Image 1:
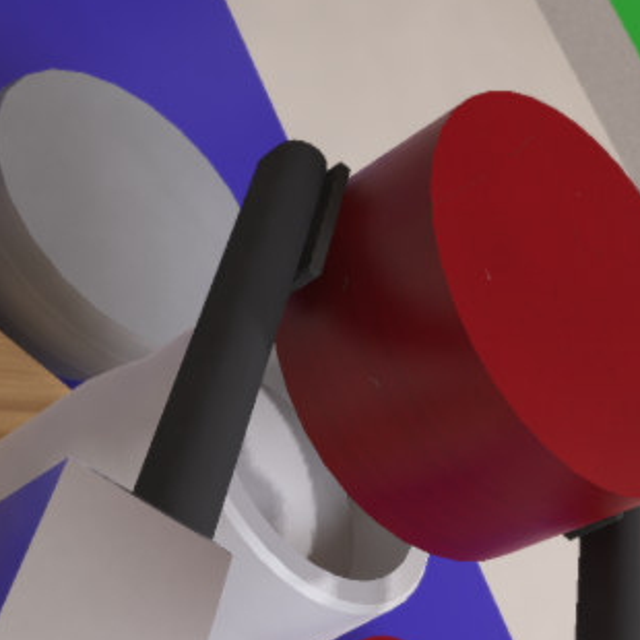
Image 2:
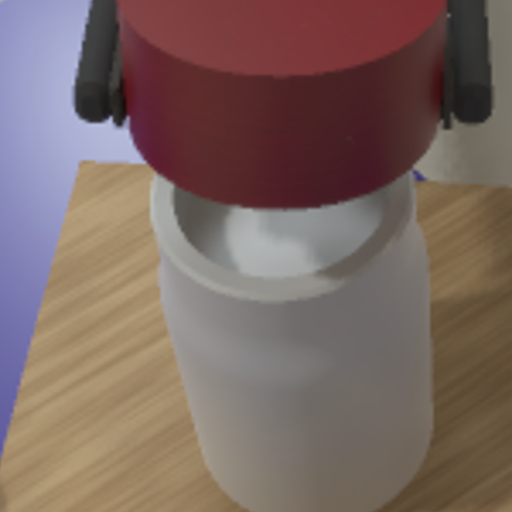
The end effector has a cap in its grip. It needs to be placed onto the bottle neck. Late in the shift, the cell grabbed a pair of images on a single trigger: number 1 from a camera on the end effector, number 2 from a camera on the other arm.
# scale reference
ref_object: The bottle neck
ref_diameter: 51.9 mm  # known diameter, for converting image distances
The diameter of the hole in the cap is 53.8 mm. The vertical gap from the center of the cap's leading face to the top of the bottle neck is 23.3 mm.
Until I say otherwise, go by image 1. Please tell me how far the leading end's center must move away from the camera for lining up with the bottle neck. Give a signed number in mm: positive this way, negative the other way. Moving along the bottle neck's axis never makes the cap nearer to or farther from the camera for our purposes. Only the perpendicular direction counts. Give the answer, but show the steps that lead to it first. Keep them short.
Image 1: leading end at (432, 367), bottle neck at (324, 448)
Image 2: leading end at (283, 109), bottle neck at (281, 187)
Let g be the gap along the axis, d the offset away from image 1's camera, and s the offset downward in image 1
s ≈ -2.1 mm
In image 1 it looks 18.8 mm out along the axis: 0.84 g + 0.55 d = 18.8
In image 2 it looks 14.2 mm out along the axis: 0.62 g - 0.58 d + 0.53 s = 14.2
Solving: g = 23.3 mm, d = -1.5 mm
Answer: 1.5

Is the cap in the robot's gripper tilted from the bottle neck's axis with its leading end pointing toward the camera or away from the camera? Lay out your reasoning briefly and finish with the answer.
If it were straight, the cap would be seen about 63° from end-on
It's seen about 52° from end-on
Its tail end leans 63 - 52 = 11° toward the camera, so its leading end points away from the camera
Answer: Away

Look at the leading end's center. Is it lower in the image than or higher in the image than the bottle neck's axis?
Higher

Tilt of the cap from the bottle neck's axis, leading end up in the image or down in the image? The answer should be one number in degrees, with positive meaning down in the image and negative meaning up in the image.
-3
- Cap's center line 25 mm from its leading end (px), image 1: (567, 299)
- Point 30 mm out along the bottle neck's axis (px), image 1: (480, 356)
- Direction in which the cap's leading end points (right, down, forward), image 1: [-0.77, 0.37, 0.52]
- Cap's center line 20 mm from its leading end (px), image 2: (282, 19)
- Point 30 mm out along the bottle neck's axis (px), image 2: (266, 85)
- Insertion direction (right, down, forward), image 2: [0.03, 0.50, 0.87]
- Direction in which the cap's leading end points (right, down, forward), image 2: [-0.03, 0.66, 0.75]
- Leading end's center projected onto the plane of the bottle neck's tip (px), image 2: (294, 187)
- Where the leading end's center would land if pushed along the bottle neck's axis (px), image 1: (312, 439)

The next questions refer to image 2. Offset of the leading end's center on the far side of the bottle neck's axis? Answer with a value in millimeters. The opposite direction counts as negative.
-0.4
